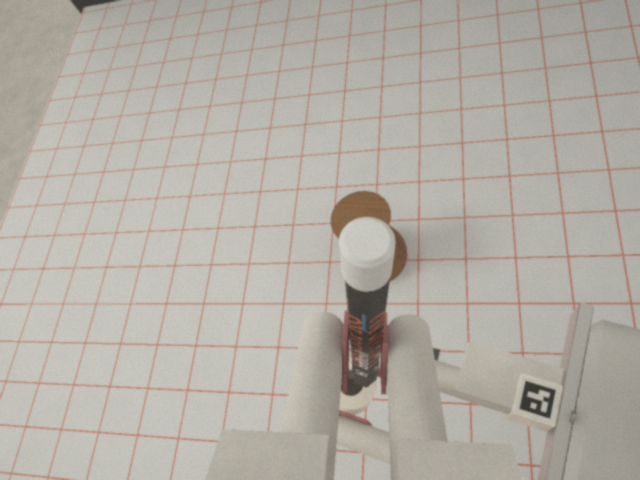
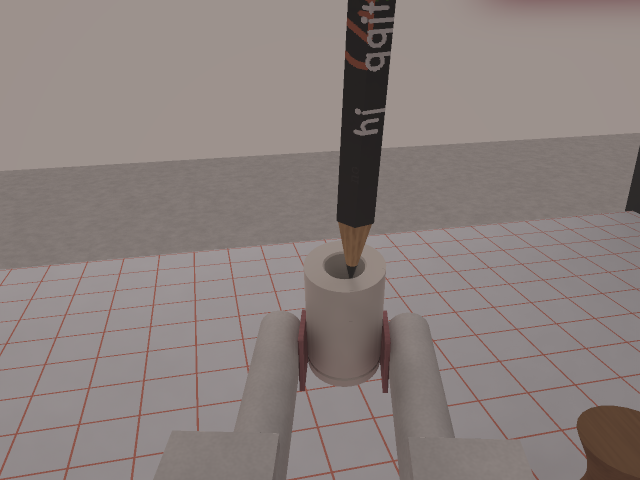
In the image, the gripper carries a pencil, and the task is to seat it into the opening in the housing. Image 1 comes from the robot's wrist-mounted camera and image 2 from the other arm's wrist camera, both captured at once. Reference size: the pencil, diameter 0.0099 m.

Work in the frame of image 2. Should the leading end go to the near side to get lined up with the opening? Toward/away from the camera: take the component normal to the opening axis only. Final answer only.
No

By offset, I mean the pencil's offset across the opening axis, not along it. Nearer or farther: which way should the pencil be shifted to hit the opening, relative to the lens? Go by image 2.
Farther

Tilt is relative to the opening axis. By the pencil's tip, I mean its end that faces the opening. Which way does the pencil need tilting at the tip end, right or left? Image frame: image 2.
Right

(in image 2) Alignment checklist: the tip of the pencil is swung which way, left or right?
left

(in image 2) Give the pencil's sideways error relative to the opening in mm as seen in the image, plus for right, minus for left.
+2 mm

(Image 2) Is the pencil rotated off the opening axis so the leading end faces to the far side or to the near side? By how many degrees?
3° to the near side

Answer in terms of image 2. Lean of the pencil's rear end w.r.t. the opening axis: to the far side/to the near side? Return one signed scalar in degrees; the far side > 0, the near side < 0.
3
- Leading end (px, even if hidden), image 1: (364, 383)
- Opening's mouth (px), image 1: (351, 382)
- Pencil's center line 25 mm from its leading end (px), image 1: (364, 371)
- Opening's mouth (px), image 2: (344, 264)
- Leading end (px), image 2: (350, 277)
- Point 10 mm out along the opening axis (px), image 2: (345, 233)
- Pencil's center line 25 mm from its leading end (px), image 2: (357, 188)
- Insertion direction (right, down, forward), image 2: [0.02, 0.81, 0.59]
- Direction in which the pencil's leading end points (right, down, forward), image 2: [-0.03, 0.83, 0.55]
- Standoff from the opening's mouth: 0 mm
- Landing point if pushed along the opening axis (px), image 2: (350, 277)
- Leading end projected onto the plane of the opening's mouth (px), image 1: (364, 383)

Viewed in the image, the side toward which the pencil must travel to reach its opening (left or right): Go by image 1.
Left
